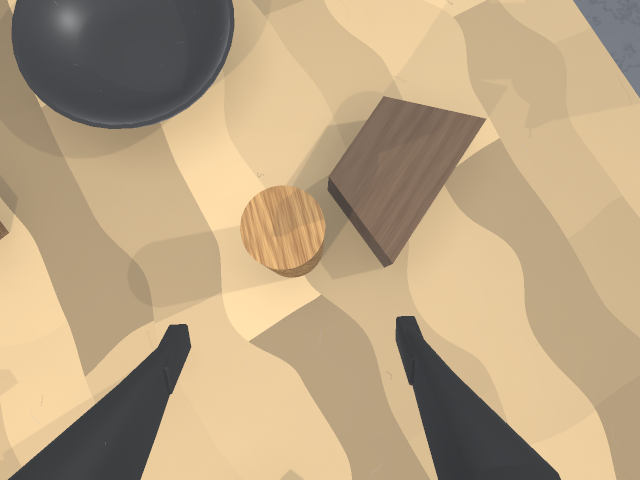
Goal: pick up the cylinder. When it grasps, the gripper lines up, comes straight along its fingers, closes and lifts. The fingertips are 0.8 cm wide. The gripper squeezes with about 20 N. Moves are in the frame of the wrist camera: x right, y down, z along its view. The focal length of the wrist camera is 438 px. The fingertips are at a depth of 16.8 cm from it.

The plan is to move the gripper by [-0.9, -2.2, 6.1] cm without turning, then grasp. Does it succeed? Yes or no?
No
